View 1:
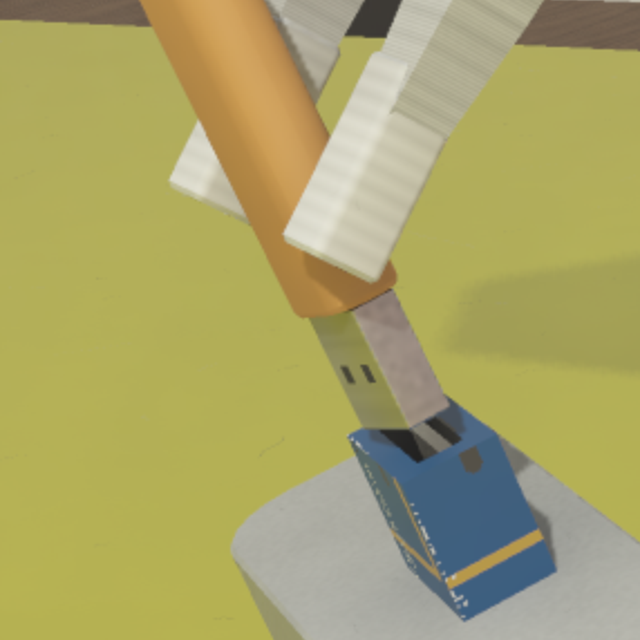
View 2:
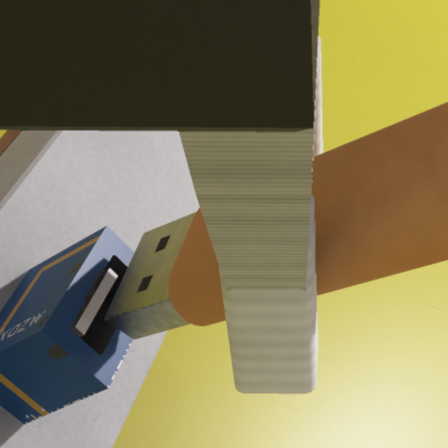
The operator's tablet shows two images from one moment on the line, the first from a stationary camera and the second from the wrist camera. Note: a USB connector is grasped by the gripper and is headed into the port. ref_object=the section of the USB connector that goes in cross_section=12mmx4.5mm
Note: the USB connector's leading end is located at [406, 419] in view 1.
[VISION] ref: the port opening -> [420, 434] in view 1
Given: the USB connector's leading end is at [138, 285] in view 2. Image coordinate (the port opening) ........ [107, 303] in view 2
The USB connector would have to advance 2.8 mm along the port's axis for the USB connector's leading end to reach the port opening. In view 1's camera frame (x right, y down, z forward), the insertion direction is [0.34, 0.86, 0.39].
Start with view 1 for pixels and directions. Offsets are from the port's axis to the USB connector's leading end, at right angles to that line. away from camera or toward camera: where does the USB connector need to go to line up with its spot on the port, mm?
away from camera, 2.6 mm
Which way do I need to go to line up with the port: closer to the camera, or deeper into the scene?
Deeper into the scene.
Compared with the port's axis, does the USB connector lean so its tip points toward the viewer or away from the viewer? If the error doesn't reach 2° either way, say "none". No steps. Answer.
Toward
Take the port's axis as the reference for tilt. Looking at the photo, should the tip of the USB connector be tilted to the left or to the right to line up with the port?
To the left.
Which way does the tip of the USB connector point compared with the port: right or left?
Right
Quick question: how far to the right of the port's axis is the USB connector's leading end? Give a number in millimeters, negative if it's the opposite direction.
-0.5
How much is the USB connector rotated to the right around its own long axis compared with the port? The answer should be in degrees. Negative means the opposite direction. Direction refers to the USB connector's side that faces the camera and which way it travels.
9.3
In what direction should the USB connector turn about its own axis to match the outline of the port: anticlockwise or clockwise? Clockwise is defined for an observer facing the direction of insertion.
Clockwise
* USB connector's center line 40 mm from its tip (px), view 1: [207, 13]
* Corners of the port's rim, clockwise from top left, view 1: [377, 430], [422, 406], [463, 439], [417, 463]
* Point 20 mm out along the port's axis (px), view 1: [333, 242]
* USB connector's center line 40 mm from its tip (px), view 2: [417, 189]
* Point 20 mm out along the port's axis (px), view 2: [238, 237]
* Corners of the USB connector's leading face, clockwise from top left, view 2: [143, 231], [172, 253], [134, 341], [102, 320]
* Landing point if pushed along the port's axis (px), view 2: [121, 293]
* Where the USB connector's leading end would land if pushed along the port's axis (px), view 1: [419, 446]
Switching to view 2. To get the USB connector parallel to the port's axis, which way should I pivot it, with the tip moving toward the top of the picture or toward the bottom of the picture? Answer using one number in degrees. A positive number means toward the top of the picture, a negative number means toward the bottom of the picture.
-4.8
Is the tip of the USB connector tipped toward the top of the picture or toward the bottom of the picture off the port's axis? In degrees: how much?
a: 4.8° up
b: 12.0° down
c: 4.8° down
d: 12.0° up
a
